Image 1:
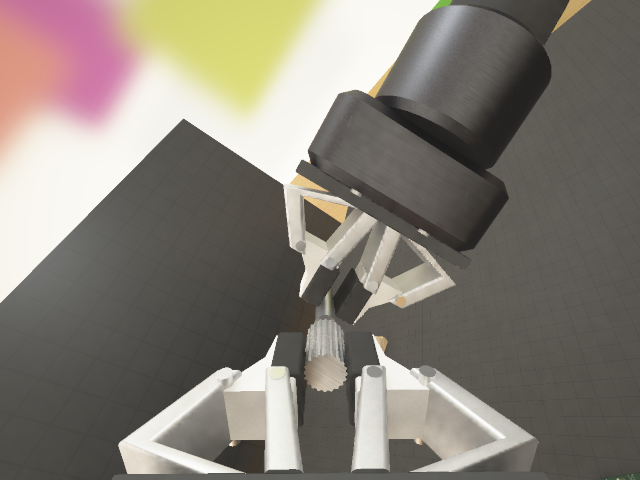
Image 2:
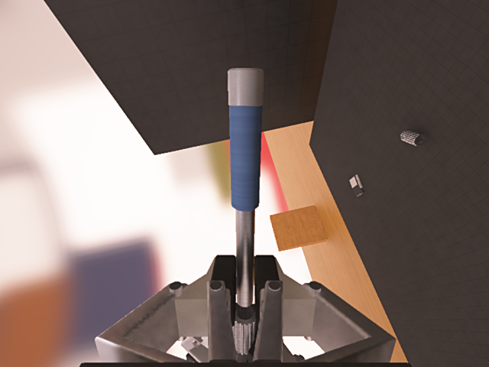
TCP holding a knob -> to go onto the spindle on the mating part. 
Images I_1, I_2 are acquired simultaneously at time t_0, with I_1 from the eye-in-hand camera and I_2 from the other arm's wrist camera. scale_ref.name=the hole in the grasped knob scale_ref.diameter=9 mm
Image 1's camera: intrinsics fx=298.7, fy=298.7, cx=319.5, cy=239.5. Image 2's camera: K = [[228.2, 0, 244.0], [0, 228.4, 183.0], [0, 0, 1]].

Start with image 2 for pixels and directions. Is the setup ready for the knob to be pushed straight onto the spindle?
Yes. It's lined up and straight, so guide it straight on.
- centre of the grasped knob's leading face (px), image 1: (325, 335)
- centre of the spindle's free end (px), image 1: (325, 323)
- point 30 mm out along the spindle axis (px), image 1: (325, 370)
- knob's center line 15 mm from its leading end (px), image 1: (325, 358)
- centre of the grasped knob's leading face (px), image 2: (244, 312)
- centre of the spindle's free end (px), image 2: (245, 299)
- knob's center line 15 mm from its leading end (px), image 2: (244, 331)
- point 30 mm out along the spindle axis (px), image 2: (244, 339)
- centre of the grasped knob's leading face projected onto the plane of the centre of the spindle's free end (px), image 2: (245, 299)
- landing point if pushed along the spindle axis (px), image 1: (325, 323)

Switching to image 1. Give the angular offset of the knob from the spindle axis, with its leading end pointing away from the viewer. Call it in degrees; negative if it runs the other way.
0

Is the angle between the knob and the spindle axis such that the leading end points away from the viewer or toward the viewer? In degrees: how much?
0°
